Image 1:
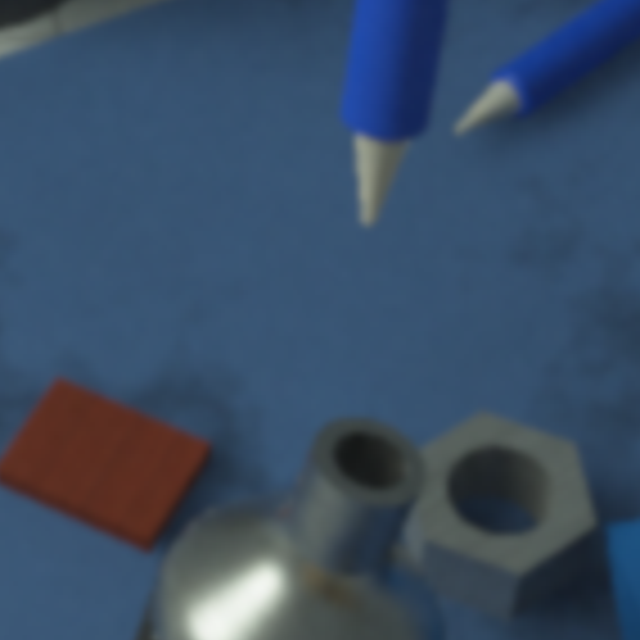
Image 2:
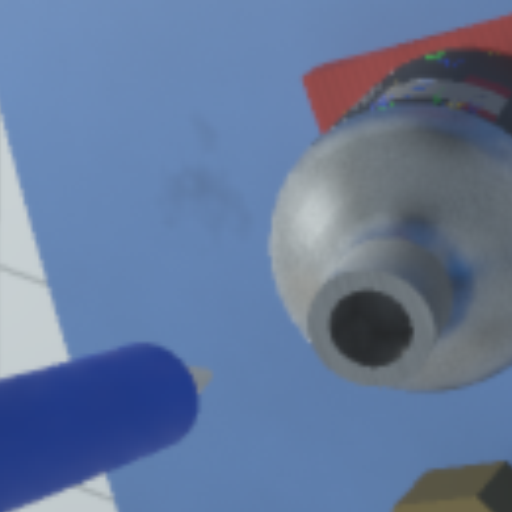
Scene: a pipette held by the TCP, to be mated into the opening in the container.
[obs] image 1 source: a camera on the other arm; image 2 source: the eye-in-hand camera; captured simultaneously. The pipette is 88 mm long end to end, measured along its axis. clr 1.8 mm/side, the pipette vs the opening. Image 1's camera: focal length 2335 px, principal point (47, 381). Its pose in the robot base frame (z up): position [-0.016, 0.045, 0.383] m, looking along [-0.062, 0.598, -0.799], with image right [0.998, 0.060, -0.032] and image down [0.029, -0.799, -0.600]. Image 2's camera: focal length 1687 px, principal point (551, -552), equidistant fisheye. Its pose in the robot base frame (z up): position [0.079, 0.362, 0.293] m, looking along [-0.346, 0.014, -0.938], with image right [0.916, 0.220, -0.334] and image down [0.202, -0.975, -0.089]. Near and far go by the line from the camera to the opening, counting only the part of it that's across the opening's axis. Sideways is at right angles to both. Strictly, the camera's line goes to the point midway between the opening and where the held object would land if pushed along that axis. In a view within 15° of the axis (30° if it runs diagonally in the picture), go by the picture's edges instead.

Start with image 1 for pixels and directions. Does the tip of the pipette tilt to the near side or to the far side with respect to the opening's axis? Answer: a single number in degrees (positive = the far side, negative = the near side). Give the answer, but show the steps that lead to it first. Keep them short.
If it were straight, the pipette would be seen about 52° from end-on
It's seen about 59° from end-on
Its rear end leans 59 - 52 = 7° to the far side, so its tip points to the near side
So: -7
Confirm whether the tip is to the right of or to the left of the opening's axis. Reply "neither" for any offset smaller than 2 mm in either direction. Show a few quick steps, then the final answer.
Tip at (369, 221), opening at (369, 460)
Gap along the axis ≈ 40.8 mm
Pushed straight in, it lands at (290, 425)
Its miss has a component of 87.2 px left
Scale that way ≈ 6.82 px/mm
Offset = 87.2 / 6.82 = 12.8 mm
So: left
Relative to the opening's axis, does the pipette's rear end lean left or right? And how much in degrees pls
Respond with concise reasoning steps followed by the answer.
Tip at (369, 221)
20 mm back along its center line: (389, 91)
If it were straight, that would be at (413, 107)
The difference has a component of 28.9 px left
At about 7.7 px/mm, that's 28.9 / 7.7 = 3.8 mm
Its rear end leans asin(3.8 / 20) = 11° that way, so its tip points right
So: 11 deg left
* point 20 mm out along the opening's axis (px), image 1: (410, 366)
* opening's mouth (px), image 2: (370, 328)
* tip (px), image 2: (206, 375)
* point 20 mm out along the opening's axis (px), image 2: (338, 379)
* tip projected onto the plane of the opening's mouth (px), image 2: (293, 274)
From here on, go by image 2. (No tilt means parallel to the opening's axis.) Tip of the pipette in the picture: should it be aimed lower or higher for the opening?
higher
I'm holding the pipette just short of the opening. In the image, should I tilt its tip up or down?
Up
